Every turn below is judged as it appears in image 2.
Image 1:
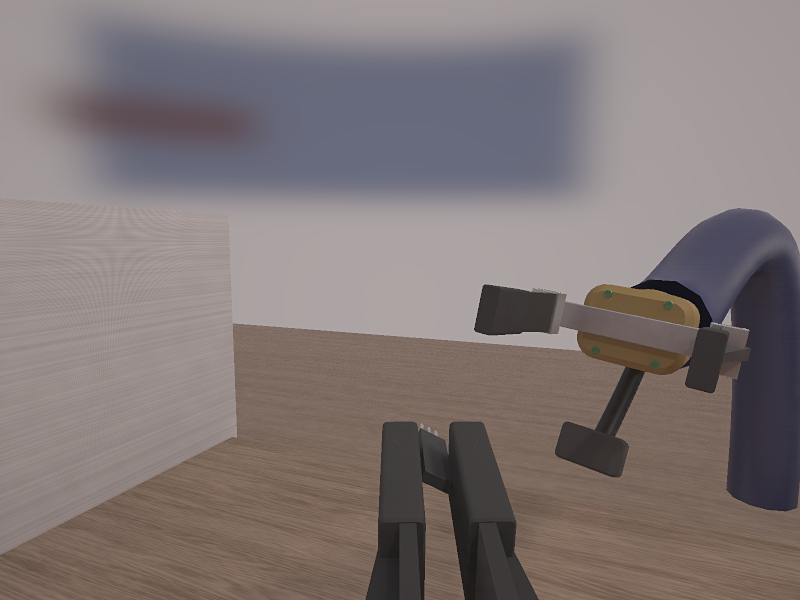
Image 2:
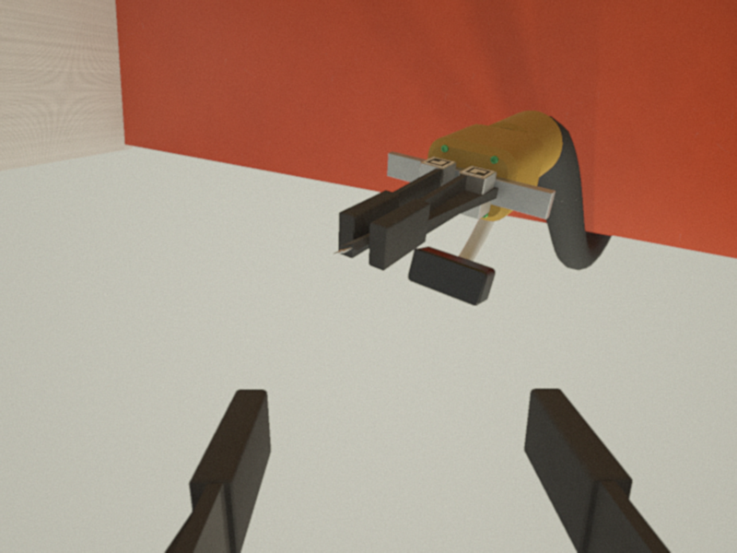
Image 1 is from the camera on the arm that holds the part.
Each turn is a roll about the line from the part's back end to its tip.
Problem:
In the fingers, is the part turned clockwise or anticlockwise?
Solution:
anticlockwise
